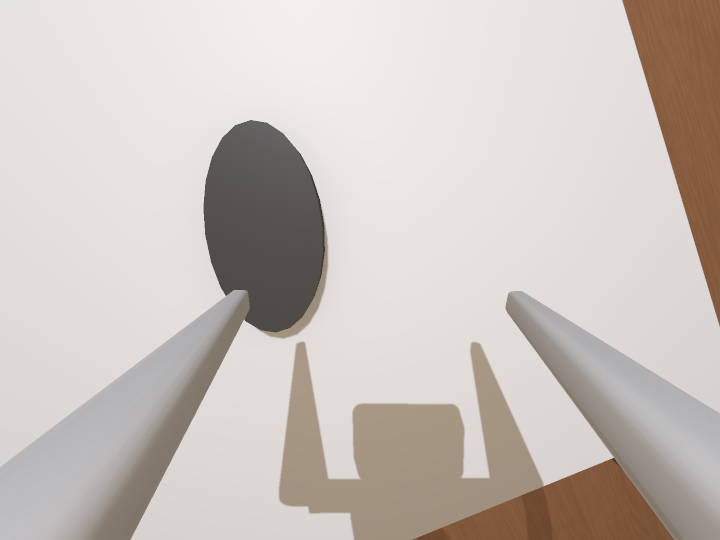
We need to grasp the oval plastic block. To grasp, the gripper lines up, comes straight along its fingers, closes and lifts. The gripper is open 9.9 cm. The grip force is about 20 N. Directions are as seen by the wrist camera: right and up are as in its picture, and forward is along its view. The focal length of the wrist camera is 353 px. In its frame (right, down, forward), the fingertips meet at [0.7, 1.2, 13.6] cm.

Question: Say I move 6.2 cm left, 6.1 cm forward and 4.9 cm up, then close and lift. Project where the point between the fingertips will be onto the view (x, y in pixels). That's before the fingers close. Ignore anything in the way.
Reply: [261, 203]

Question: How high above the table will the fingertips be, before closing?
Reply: 0.9 cm

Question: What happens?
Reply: It's held firmly, and lifts cleanly.

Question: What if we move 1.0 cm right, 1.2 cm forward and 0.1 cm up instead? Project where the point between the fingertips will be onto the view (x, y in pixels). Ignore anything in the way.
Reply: [401, 296]

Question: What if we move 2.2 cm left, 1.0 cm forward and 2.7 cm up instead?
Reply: [323, 232]

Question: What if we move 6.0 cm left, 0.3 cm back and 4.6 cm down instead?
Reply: [217, 424]
